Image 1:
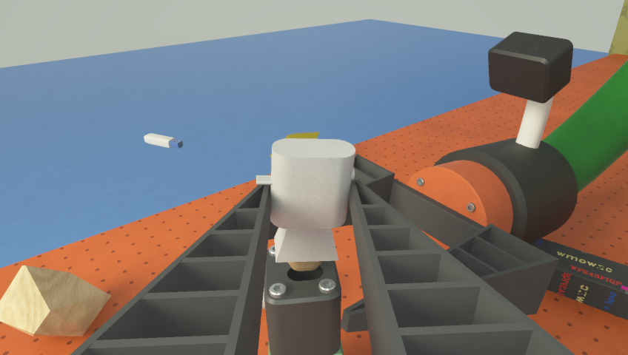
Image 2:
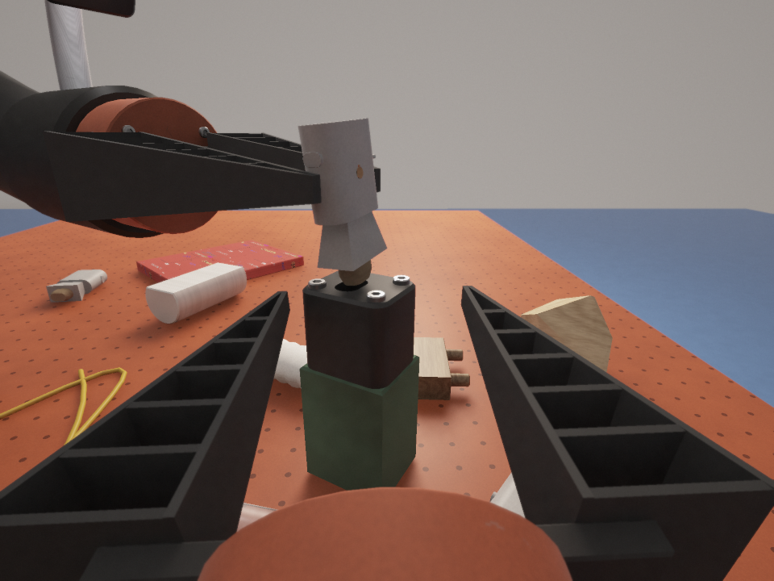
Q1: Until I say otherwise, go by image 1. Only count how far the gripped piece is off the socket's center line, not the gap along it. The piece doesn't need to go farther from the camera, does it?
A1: No, it doesn't.

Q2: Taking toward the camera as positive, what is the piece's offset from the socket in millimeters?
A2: -2.2 mm

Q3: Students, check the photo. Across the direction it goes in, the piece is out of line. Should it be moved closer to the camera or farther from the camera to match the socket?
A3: Closer

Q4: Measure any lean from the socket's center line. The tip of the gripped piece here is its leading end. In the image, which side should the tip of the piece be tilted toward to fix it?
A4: Right

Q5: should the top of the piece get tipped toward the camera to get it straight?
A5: no

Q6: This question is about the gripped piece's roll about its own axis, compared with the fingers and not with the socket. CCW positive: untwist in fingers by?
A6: -5°

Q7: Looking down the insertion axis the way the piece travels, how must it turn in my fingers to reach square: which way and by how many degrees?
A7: Clockwise, 5 degrees

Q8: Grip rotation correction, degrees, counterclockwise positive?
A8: -5°
